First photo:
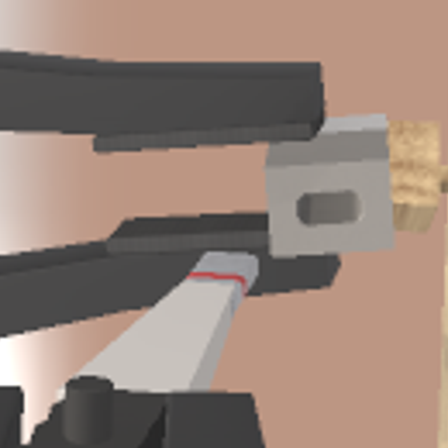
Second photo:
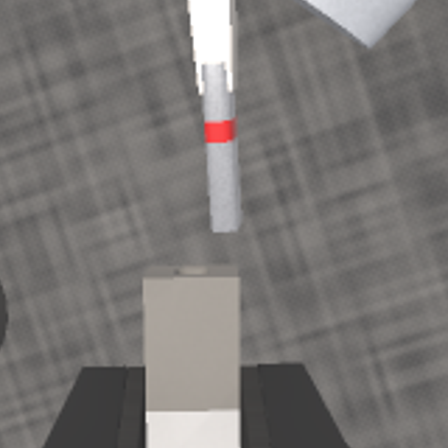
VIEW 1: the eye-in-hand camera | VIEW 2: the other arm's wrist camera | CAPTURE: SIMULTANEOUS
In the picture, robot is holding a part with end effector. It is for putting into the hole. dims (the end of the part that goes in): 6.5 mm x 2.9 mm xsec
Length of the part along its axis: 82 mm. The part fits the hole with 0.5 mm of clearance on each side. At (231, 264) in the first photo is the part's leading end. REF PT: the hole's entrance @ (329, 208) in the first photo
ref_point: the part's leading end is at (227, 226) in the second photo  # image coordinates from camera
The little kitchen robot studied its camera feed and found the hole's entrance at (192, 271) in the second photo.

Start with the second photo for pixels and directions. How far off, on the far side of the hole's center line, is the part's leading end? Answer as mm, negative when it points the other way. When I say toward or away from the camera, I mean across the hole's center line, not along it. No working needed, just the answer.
-11.7

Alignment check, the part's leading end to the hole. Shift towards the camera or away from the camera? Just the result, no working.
Away

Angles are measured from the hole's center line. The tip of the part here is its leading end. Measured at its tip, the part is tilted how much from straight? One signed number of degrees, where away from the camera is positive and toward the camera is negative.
+5.6°

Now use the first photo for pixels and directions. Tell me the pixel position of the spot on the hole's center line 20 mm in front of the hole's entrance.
(327, 259)

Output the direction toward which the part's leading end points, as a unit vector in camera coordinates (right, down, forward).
[0.18, -0.24, 0.95]

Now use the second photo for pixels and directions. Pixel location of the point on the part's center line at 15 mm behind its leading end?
(218, 87)

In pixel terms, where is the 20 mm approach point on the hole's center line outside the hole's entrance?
(189, 100)

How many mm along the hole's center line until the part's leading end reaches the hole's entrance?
6.0 mm

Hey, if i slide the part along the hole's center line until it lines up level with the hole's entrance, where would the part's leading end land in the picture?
(227, 281)

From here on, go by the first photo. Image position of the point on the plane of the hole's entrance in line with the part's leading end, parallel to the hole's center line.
(234, 249)

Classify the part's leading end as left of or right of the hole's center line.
Left
